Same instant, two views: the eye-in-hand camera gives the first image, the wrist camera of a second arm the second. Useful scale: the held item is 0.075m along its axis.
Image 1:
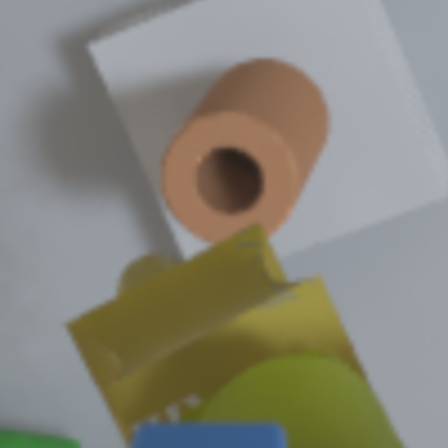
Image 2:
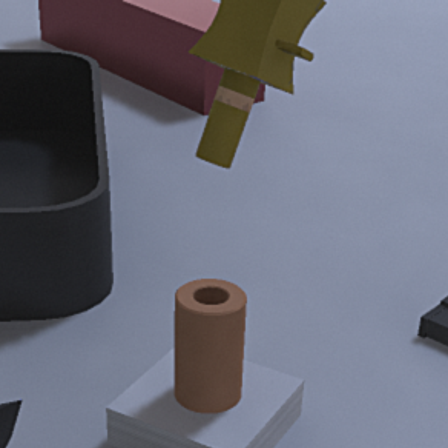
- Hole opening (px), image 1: (228, 181)
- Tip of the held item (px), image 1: (152, 288)
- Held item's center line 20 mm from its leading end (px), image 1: (209, 356)
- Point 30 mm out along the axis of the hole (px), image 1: (167, 279)
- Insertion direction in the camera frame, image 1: [0.19, -0.30, 0.93]
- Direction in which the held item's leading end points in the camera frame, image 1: [-0.24, -0.24, 0.94]
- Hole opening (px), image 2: (210, 295)
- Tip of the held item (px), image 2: (212, 162)
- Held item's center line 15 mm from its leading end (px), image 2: (241, 78)
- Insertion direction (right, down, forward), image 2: [-0.04, 0.81, 0.58]
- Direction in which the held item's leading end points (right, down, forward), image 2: [-0.34, 0.90, 0.27]
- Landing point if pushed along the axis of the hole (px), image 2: (208, 301)
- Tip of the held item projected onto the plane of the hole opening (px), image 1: (211, 195)
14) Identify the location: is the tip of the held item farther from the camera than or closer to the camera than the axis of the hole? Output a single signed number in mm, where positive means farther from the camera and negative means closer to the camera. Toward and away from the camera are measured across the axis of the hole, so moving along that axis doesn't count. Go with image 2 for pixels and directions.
-2.3
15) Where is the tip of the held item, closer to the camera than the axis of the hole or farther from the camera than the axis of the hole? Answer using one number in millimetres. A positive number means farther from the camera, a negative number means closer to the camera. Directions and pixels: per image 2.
-2.3
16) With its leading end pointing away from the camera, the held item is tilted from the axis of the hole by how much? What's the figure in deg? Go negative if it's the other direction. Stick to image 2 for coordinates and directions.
-18
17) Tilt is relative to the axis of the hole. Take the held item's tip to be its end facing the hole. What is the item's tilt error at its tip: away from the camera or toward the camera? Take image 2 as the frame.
The tip is off by 18° toward the camera.
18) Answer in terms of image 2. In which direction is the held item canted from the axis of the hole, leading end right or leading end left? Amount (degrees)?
18 deg left
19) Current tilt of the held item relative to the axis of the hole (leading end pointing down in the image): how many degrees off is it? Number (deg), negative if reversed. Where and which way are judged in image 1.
+3
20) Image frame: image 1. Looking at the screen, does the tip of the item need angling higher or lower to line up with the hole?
Higher
